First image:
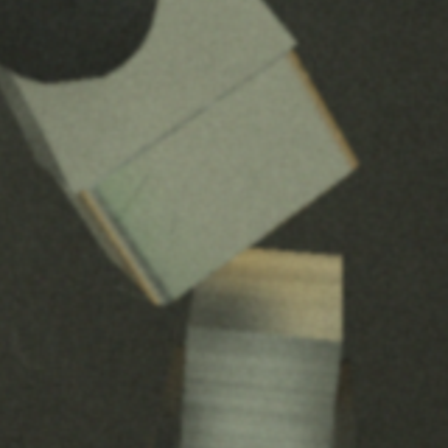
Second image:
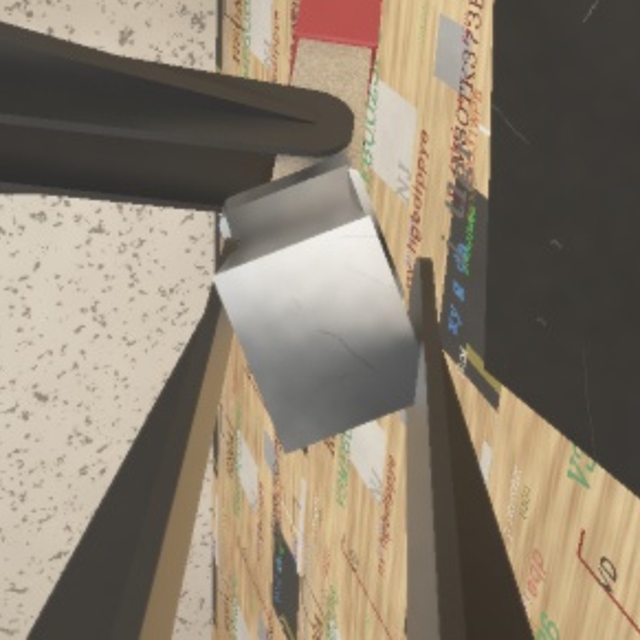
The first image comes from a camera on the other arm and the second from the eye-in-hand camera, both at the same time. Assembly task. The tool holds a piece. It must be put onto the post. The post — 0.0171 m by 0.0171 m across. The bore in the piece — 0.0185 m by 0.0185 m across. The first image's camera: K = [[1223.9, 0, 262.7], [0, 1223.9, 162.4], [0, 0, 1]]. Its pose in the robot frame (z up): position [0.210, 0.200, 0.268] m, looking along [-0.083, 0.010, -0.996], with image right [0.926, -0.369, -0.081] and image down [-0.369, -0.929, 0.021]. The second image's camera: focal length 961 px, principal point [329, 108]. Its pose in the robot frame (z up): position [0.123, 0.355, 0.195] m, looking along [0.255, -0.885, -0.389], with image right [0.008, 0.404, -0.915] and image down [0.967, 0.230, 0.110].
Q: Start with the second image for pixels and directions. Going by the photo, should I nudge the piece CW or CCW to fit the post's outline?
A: Nudge it 27° CW.
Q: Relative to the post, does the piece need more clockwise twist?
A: Yes.
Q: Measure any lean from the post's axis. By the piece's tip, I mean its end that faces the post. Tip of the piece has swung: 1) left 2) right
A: 1
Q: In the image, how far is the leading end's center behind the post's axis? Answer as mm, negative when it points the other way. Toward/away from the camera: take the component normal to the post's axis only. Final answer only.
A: -6
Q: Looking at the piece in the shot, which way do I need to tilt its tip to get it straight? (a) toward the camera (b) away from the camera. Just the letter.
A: a
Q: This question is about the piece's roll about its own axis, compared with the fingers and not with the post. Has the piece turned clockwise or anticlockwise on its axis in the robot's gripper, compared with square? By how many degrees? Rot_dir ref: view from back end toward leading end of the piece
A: 26° anticlockwise
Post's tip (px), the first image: [268, 289]
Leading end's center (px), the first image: [226, 212]
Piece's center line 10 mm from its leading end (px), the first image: [180, 139]
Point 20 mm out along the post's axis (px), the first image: [282, 137]
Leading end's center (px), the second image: [309, 238]
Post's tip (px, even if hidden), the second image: [310, 220]
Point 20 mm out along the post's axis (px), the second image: [298, 299]
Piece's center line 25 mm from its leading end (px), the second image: [316, 278]
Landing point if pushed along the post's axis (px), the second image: [314, 201]
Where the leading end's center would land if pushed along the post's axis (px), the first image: [221, 283]
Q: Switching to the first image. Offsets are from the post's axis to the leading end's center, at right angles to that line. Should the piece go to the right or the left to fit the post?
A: It should go to the right.
